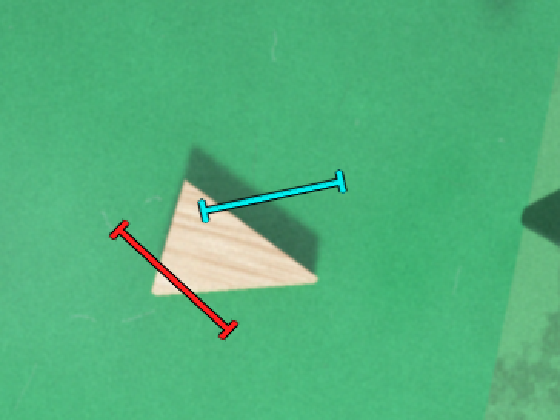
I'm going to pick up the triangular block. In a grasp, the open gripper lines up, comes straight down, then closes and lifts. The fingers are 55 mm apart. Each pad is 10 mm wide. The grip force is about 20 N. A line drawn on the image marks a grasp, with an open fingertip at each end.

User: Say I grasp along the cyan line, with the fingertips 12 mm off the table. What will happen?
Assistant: A finger hits the triangular block on the way in.
